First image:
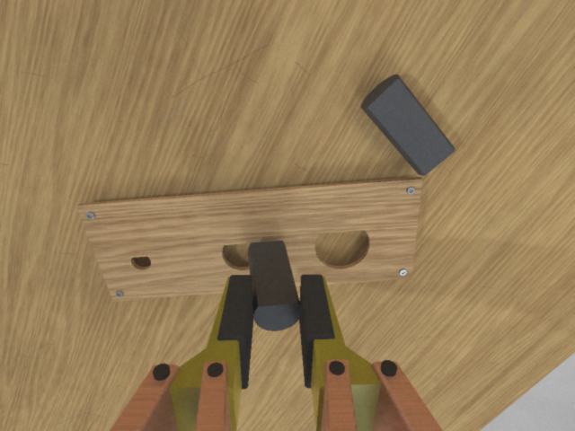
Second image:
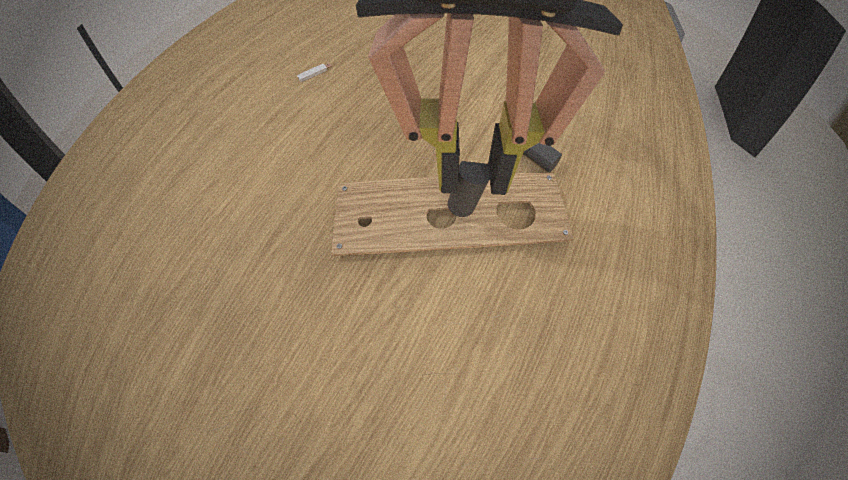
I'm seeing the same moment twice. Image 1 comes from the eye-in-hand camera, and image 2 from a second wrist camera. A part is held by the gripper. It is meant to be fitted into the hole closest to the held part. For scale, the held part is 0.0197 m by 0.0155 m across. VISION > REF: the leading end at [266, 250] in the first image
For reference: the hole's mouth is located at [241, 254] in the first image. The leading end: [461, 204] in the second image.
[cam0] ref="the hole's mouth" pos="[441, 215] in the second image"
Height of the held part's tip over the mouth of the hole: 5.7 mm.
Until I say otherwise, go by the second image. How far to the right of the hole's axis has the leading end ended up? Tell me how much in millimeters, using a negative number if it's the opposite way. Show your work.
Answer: Leading end at [461, 204], hole at [441, 215]
Gap along the axis ≈ 5.7 mm
Pushed straight in, it lands at [460, 208]
Its miss has a component of 19.0 px to the right
Scale that way ≈ 1.41 px/mm
Offset = 19.0 / 1.41 = 13.5 mm
So: 13.5

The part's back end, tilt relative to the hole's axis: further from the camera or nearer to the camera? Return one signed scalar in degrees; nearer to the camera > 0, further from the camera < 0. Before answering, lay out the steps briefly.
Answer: Leading end at [461, 204]
30 mm back along its center line: [470, 181]
If it were straight, that would be at [464, 177]
The difference has a component of 3.3 px nearer to the camera
At about 1.27 px/mm, that's 3.3 / 1.27 = 2.6 mm
Its back end leans asin(2.6 / 30) = 5° that way, so its leading end points further from the camera
So: 5

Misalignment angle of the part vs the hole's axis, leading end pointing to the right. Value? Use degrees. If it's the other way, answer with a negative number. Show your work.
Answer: Leading end at [461, 204]
30 mm back along its center line: [470, 181]
If it were straight, that would be at [464, 177]
The difference has a component of 6.5 px to the right
At about 1.62 px/mm, that's 6.5 / 1.62 = 4.0 mm
Its back end leans asin(4.0 / 30) = 8° that way, so its leading end points to the left
So: -8

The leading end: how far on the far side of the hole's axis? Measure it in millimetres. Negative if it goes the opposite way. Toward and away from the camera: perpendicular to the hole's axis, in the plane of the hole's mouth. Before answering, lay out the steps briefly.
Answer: The second image: leading end at [461, 204], hole at [441, 215]
The first image: leading end at [266, 250], hole at [241, 254]
Let g be the gap along the axis, d the offset away from the second image's camera, and s the offset to the right in the second image
s ≈ 13.5 mm
In the second image it looks 8.0 mm out along the axis: 0.52 g + 0.85 d - 0.05 s = 8.0
In the first image it looks -3.9 mm out along the axis: 0.55 g - 0.83 d - 0.1 s = -3.9
Solving: g = 5.6 mm, d = 6.8 mm
So: 6.8

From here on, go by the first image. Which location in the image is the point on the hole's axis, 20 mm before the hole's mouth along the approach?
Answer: [237, 276]

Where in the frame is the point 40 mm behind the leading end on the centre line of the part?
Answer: [277, 308]

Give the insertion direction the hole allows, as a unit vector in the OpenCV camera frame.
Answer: [-0.03, -0.44, 0.90]

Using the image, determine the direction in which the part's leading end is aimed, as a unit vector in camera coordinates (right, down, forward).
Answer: [-0.16, -0.52, 0.84]

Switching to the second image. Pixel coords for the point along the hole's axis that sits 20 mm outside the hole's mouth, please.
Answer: [441, 199]

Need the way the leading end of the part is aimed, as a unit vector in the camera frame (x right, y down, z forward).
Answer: [-0.09, 0.36, 0.93]

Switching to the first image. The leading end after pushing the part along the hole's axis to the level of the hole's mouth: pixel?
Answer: [267, 244]

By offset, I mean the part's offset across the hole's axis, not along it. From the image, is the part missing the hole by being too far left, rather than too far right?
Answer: No

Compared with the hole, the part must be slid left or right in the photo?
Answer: Left

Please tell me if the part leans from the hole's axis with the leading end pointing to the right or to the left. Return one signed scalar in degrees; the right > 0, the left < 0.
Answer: -8
